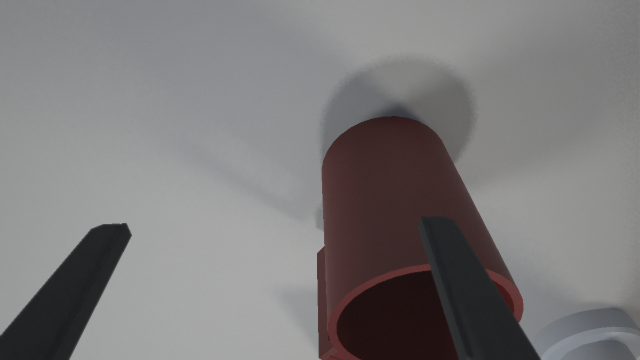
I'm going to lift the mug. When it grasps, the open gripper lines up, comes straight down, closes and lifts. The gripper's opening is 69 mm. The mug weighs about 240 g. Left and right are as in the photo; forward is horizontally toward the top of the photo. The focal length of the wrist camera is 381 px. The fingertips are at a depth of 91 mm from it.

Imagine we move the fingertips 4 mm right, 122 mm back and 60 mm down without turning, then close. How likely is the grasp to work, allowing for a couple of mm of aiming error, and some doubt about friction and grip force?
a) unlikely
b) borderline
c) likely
b

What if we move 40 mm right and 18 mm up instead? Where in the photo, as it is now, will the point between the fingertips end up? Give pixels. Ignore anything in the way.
[464, 283]

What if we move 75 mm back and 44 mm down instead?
[294, 275]

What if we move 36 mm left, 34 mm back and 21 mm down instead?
[179, 255]

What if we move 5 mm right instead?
[296, 225]
